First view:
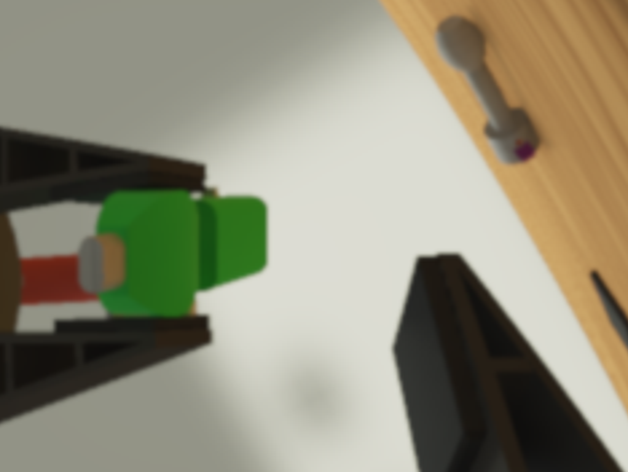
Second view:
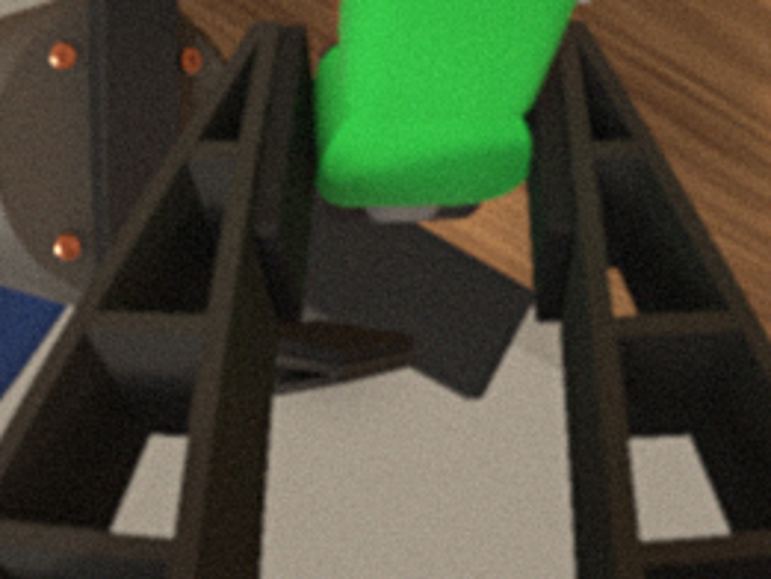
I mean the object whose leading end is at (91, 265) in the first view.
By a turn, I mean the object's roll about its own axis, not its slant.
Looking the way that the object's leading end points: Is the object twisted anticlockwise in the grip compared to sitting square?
Yes

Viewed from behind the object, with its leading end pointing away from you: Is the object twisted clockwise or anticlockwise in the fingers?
Anticlockwise
